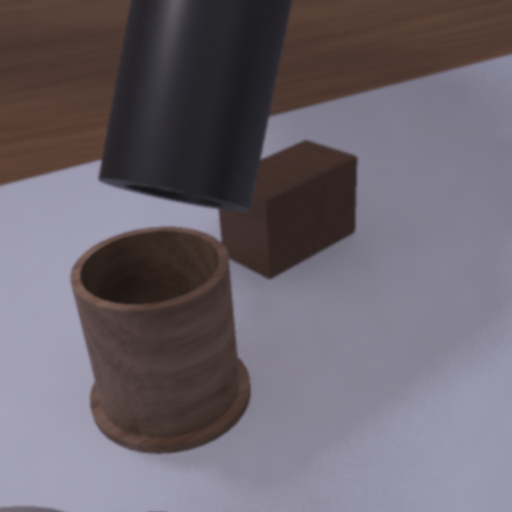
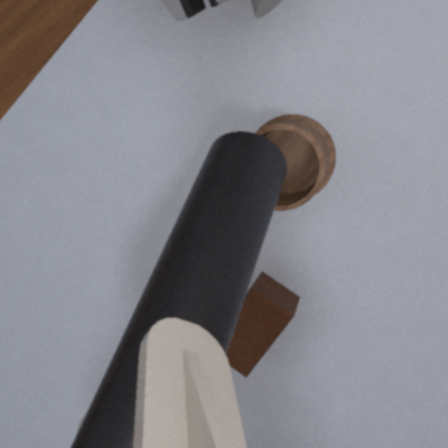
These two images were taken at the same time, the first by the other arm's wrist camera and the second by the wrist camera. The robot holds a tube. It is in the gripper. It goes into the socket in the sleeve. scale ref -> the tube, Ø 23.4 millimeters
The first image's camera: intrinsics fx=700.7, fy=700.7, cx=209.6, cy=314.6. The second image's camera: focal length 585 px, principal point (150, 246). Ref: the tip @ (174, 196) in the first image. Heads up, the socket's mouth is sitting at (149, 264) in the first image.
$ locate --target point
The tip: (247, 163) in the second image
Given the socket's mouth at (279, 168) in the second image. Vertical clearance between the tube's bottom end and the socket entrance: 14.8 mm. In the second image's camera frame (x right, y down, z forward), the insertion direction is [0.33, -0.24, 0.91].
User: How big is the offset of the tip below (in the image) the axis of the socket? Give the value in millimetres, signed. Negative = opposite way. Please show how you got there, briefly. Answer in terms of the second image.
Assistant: Tip at (247, 163), socket at (279, 168)
Gap along the axis ≈ 14.8 mm
Pushed straight in, it lands at (255, 158)
Its miss has a component of 9.0 px toward the top of the picture
Scale that way ≈ 3.2 px/mm
Offset = 9.0 / 3.2 = 2.8 mm
Answer: -2.8
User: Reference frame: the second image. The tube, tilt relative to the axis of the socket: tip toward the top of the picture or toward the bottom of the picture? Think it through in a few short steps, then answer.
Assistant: Tip at (247, 163)
50 mm back along its center line: (193, 297)
If it were straight, that would be at (204, 189)
The difference has a component of 119.0 px toward the bottom of the picture
At about 4.23 px/mm, that's 119.0 / 4.23 = 28.1 mm
Its tail end leans asin(28.1 / 50) = 34° that way, so its tip points toward the top of the picture
Answer: Up
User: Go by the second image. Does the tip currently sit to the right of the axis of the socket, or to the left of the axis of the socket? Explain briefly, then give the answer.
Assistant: Tip at (247, 163), socket at (279, 168)
Gap along the axis ≈ 14.8 mm
Pushed straight in, it lands at (255, 158)
Its miss has a component of 24.8 px to the left
Scale that way ≈ 3.21 px/mm
Offset = 24.8 / 3.21 = 7.7 mm
Answer: Left
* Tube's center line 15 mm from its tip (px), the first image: (193, 97)
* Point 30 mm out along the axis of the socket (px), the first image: (120, 89)
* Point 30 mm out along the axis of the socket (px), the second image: (265, 181)
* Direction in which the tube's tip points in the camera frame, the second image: [0.36, -0.73, 0.58]
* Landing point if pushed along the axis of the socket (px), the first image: (185, 278)
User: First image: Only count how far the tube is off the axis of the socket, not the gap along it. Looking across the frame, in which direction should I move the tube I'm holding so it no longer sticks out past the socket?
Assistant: To the left.
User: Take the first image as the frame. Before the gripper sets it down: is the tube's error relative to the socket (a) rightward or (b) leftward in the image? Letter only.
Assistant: a
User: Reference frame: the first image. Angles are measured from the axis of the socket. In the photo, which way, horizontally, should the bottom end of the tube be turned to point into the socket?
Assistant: Right
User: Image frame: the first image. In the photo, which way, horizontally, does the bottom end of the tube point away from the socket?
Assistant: Left
